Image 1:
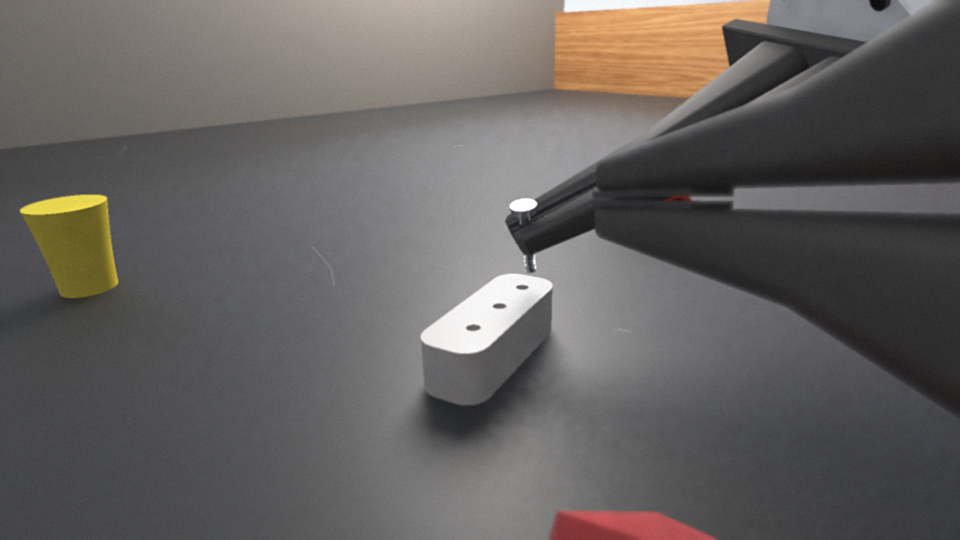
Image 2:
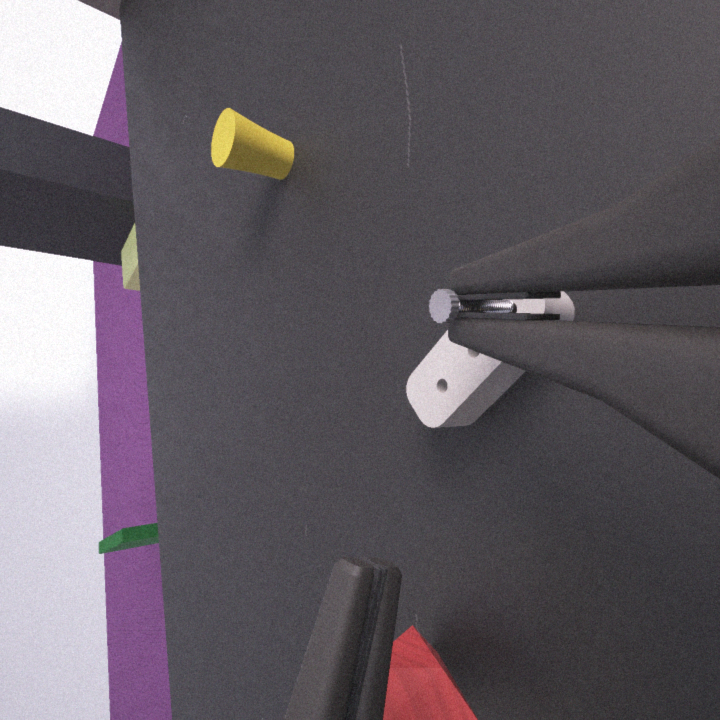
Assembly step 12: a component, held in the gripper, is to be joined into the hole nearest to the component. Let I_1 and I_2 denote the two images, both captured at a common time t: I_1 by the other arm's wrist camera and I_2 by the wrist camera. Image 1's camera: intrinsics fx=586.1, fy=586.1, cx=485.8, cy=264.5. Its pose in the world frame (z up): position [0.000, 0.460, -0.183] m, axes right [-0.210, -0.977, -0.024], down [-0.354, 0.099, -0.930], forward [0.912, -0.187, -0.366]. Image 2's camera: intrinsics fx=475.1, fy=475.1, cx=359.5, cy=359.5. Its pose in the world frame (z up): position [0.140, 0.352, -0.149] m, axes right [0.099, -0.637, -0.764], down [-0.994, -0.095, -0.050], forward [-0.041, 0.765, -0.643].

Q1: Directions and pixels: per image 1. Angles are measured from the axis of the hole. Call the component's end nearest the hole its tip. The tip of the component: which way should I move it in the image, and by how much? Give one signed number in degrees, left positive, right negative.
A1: 6°
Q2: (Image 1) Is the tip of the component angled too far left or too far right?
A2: Too far right
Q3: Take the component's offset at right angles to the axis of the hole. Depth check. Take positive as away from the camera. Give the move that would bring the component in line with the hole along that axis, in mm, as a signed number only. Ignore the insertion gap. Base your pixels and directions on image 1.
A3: -1.1
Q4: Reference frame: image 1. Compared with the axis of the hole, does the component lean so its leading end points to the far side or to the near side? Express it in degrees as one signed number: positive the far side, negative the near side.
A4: +9
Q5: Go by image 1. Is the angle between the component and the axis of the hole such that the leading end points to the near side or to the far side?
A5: far side
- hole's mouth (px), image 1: (522,287)
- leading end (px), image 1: (530,270)
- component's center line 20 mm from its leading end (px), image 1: (523,208)
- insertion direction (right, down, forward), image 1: [0.02, 0.93, 0.37]
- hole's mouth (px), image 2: (509,310)
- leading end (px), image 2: (509,306)
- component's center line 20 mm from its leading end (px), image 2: (444,306)
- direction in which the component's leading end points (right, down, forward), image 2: [0.85, -0.06, 0.52]
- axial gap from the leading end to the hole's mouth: 4.7 mm
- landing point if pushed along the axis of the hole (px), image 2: (519,308)
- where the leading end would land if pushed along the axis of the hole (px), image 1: (530,285)
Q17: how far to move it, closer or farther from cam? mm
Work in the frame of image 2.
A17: farther, 2.6 mm
